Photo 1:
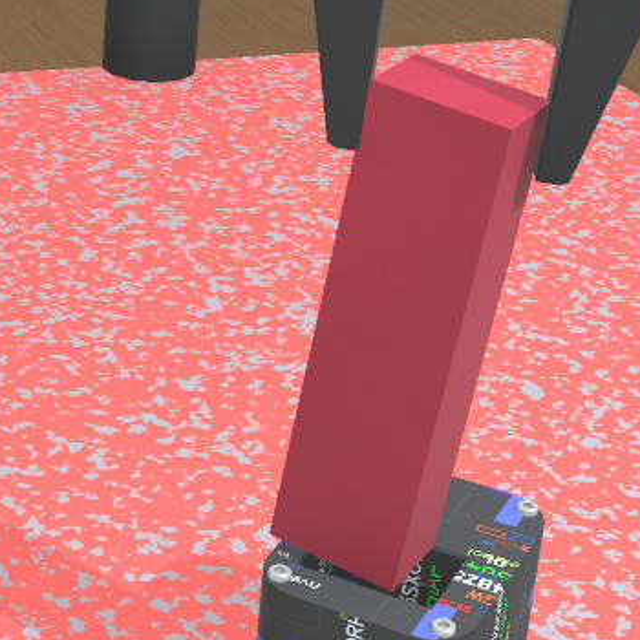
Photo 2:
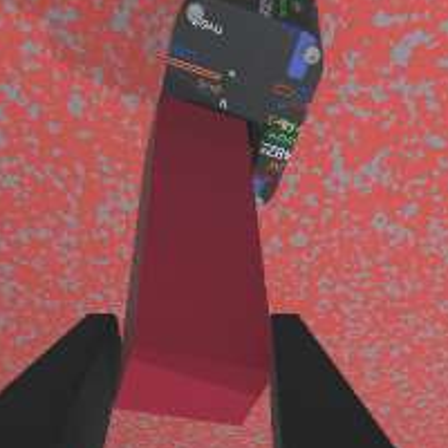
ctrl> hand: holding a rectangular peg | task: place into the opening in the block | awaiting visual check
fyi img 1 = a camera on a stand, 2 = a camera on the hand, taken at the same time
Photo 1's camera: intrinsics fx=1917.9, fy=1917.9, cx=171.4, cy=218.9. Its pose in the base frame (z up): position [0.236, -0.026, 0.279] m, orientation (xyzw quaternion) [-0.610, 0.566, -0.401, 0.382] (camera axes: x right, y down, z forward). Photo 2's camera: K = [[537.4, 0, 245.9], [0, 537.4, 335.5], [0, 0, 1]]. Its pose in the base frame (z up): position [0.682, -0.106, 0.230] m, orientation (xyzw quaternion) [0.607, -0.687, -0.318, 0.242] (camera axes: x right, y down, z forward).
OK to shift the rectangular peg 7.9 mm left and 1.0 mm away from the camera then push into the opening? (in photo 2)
Not yet. That move goes the wrong way. Tilt the rectangular peg's rear end 7 degrees left, pivoting on its tip. Twist it 3 degrees counterclockwise, as seen from its rear end. Shift the rectangular peg 7.9 mm right and 1.0 mm away from the camera. Then guide it straight in.
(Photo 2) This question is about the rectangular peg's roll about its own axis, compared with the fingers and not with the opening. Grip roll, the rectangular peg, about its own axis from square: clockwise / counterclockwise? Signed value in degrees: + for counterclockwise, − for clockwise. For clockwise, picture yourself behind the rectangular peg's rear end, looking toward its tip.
-20
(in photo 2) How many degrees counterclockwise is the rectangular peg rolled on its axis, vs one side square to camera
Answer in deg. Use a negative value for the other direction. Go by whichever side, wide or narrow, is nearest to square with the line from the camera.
-15
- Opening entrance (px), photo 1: (383, 560)
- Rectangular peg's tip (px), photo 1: (351, 540)
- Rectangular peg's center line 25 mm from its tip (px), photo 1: (375, 444)
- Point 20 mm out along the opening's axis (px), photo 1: (392, 480)
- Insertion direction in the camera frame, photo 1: [-0.06, 0.92, 0.39]
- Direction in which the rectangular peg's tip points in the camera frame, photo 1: [-0.16, 0.89, 0.43]
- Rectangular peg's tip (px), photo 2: (194, 136)
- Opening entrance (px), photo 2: (217, 142)
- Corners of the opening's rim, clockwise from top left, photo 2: (181, 98), (268, 126), (248, 181), (168, 157)
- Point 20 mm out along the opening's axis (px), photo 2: (211, 172)
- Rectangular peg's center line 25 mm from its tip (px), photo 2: (194, 176)
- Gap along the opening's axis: 2.0 mm
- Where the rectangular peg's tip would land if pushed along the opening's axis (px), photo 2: (195, 134)
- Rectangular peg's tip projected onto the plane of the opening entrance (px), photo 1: (350, 548)
